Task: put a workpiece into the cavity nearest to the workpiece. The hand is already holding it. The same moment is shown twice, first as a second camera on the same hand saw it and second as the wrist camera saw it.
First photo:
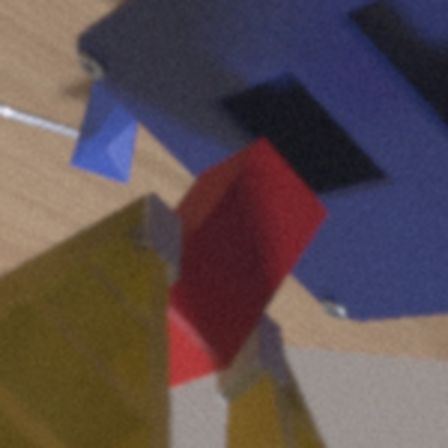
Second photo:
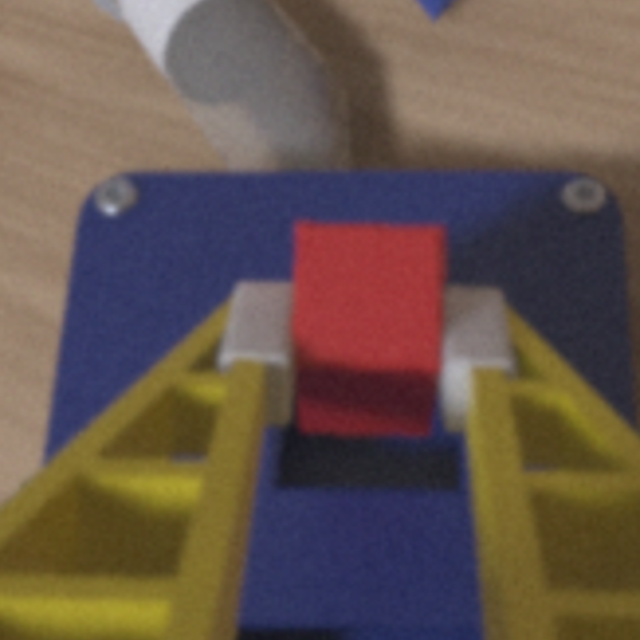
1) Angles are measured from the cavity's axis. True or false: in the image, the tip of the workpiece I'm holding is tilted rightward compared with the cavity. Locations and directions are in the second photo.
False
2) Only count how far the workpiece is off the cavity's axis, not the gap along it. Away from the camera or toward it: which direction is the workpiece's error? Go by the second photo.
Toward the camera.
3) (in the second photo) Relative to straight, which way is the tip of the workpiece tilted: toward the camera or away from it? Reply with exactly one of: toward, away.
away
